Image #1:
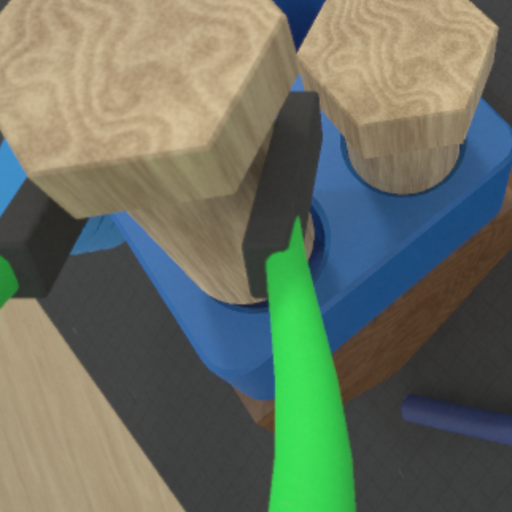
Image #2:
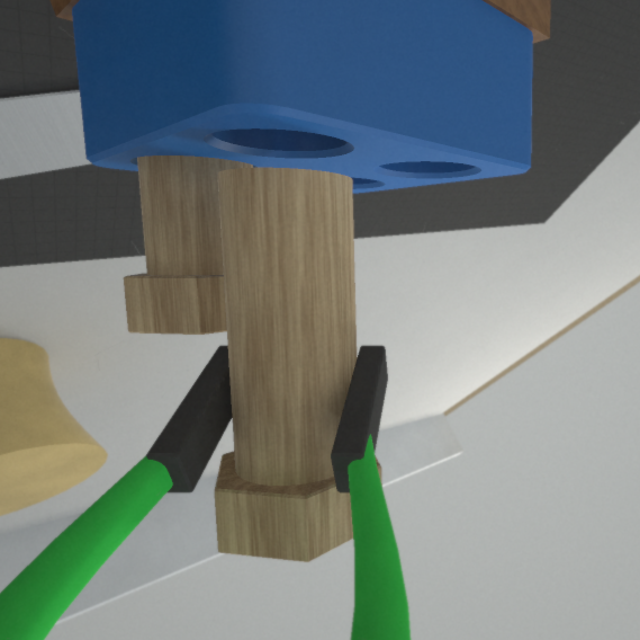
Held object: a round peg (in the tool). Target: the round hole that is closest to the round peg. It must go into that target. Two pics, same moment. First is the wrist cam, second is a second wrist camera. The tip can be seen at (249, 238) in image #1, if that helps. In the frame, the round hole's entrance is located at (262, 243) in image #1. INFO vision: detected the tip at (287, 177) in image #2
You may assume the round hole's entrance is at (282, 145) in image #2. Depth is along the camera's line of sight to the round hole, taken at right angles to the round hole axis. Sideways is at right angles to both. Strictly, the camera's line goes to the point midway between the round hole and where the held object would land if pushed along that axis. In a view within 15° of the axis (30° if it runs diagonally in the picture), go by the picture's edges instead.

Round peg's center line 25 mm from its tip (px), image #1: (225, 198)
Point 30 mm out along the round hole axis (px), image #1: (234, 196)
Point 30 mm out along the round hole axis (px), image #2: (288, 274)
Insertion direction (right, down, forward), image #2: [0.00, -0.99, -0.13]
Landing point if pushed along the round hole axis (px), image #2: (285, 144)
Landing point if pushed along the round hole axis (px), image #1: (256, 248)
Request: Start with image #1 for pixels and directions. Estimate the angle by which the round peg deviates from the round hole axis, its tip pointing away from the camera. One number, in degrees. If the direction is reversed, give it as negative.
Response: 0.1
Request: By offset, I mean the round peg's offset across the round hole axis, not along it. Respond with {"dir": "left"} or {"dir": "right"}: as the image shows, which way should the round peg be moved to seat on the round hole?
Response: {"dir": "right"}
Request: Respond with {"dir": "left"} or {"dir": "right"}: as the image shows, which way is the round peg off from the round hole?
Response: {"dir": "left"}
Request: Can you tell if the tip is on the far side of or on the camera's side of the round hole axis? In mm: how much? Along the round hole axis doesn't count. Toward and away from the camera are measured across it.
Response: 0.4 mm to the camera's side
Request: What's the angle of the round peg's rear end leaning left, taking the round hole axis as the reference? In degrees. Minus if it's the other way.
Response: -0.2
